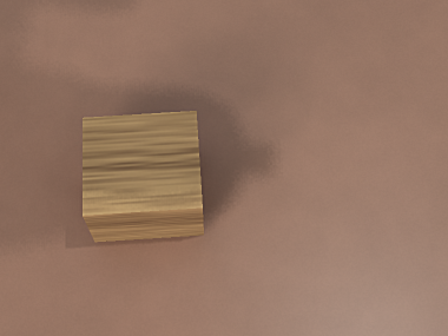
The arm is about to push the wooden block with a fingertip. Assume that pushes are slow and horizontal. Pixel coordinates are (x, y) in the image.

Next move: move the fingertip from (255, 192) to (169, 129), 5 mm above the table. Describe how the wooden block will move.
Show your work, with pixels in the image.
In the image, it goes mostly left.
The center of mass is at (144, 177). Projected to the push's height, it's at (147, 188).
The push's line passes above the center of mass.
Pushing left, above the center of mass, turns it counterclockwise.
Answer: It slides, and turns counterclockwise by about 35° (seen from above).
